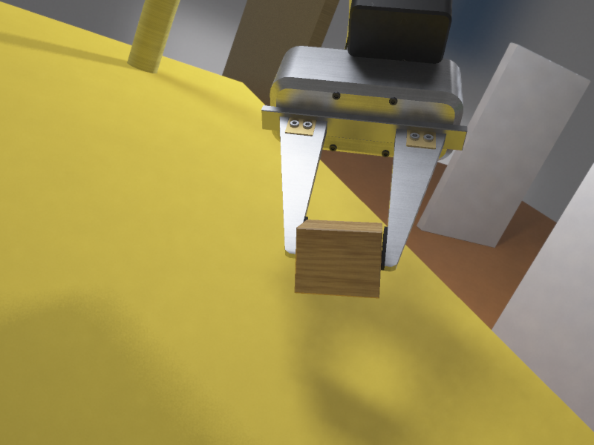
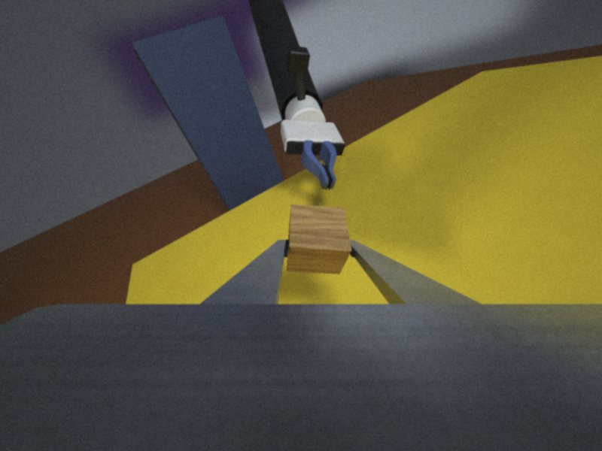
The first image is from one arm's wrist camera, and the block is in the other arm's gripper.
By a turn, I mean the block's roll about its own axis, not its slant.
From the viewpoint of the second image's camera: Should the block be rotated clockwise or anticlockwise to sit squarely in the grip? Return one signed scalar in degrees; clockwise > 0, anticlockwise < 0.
-5
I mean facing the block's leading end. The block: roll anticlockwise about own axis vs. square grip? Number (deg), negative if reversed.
5
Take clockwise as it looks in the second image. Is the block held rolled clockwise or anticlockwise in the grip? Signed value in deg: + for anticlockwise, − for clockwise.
-5
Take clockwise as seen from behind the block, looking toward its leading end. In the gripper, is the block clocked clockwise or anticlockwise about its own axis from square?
clockwise
